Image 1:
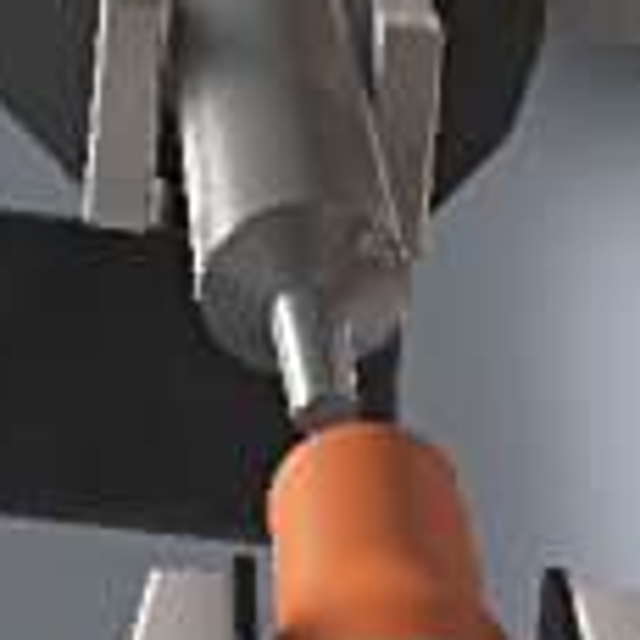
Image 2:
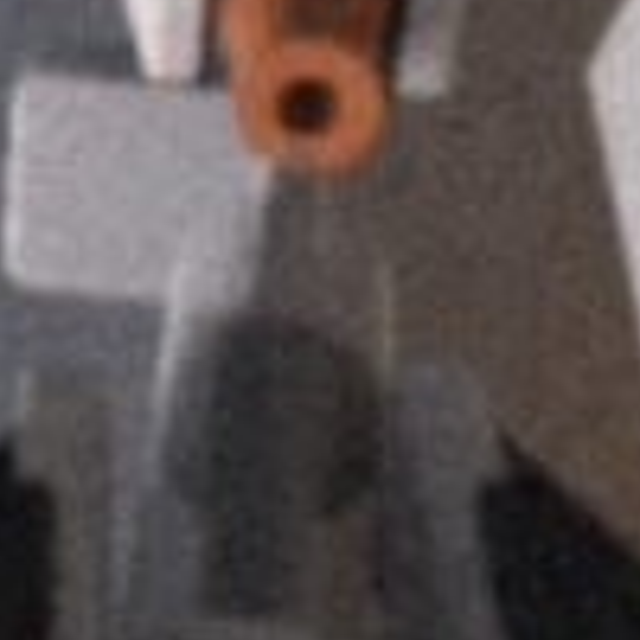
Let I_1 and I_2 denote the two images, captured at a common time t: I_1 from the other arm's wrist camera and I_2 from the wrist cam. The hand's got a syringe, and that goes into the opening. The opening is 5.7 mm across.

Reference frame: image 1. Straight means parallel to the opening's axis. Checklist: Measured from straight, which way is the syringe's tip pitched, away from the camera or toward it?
The tip is pitched 7° away from the camera.
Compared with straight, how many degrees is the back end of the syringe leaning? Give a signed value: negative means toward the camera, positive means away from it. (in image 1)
-7°
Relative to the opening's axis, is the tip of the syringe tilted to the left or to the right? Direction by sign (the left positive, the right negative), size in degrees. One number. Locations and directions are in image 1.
-2
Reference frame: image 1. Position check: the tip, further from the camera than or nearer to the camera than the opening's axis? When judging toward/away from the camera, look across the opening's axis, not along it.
further
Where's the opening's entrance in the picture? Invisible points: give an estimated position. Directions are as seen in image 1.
[367, 506]
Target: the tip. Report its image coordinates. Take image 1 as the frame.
[327, 417]
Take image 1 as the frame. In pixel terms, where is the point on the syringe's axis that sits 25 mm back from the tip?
[288, 195]
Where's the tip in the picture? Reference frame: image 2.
[292, 165]
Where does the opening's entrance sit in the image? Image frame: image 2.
[307, 107]
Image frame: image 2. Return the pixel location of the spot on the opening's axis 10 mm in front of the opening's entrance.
[309, 174]
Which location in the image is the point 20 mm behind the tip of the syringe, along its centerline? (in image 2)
[276, 348]
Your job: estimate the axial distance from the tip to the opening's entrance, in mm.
11.8
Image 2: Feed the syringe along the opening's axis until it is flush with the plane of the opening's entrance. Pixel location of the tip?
[290, 85]
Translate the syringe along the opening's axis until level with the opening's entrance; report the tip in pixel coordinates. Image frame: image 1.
[340, 531]
